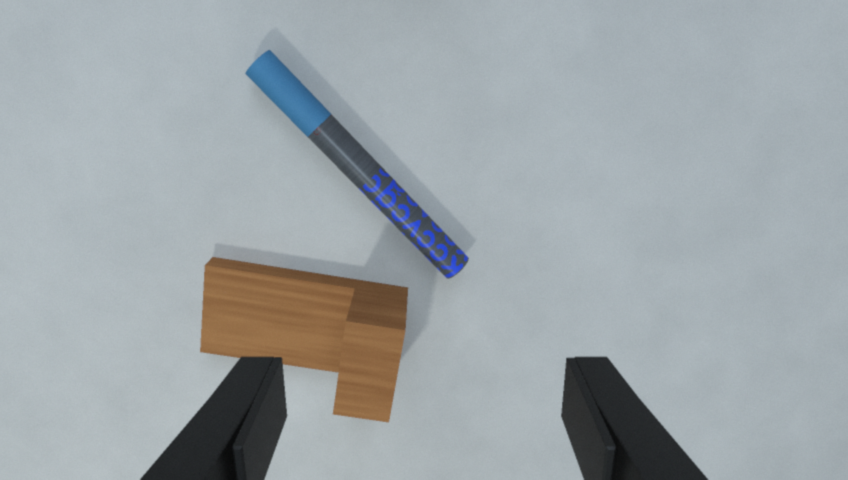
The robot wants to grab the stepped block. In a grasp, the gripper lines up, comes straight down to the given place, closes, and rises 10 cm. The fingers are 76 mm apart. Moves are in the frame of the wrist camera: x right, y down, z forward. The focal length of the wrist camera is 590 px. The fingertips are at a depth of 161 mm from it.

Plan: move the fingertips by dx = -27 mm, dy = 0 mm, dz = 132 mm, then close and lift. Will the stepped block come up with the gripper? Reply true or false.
true
